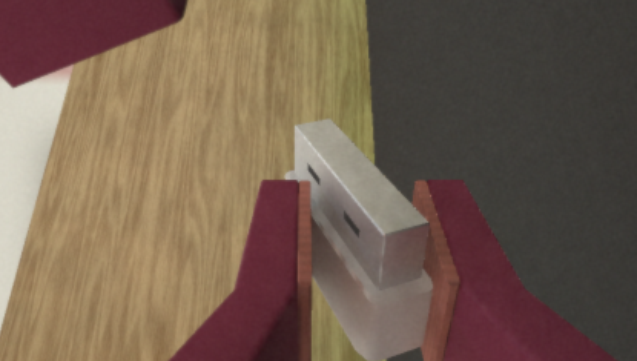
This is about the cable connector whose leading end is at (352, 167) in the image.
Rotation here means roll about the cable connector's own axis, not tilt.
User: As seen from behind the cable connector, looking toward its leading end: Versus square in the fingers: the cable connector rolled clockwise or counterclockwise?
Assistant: clockwise
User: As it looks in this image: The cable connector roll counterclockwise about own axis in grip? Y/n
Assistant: yes
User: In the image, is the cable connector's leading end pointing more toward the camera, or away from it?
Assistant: toward
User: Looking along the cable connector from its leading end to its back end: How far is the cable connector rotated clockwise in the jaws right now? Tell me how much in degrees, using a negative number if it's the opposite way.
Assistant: -22
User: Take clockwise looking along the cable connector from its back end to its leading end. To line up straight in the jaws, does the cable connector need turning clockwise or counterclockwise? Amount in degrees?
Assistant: 22° counterclockwise
